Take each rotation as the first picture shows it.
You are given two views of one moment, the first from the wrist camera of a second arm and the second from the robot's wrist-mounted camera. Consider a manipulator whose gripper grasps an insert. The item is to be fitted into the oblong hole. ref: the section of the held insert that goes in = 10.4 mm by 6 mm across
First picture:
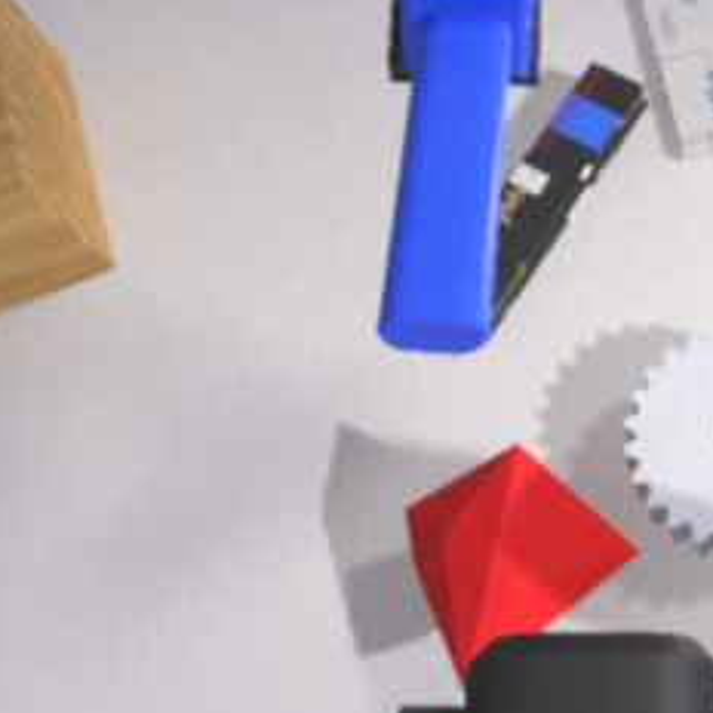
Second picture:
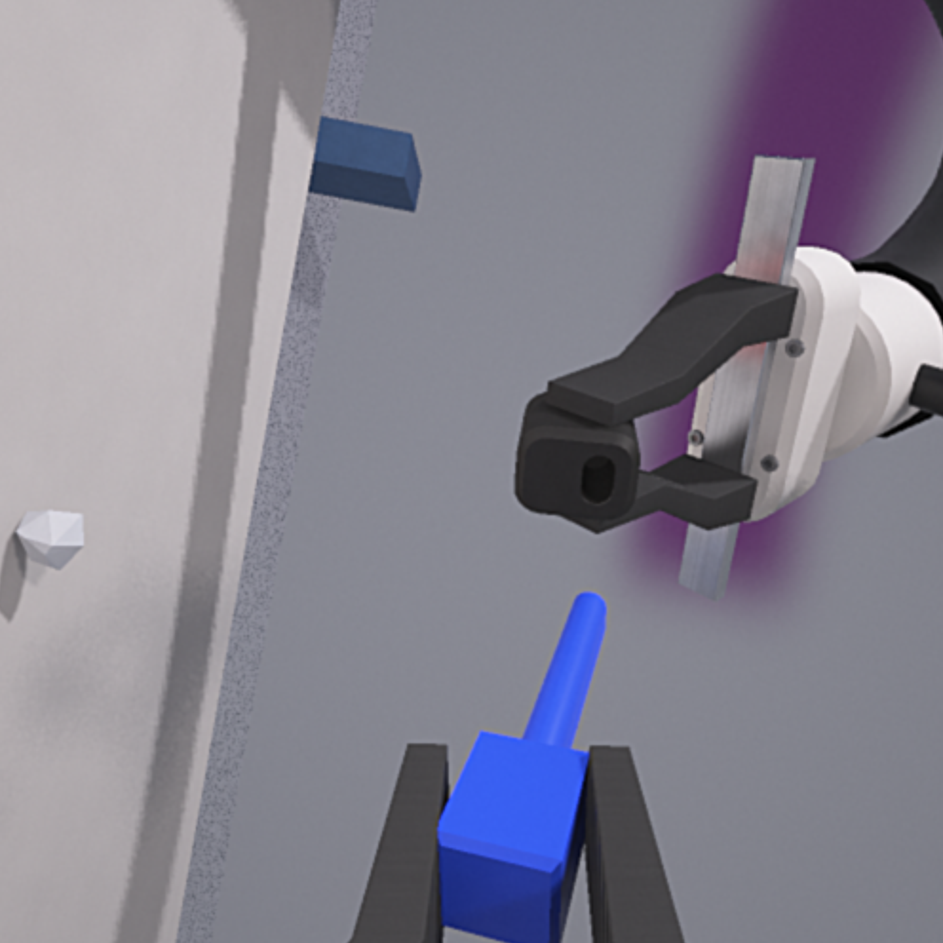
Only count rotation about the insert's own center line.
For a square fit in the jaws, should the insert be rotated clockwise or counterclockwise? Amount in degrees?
0°
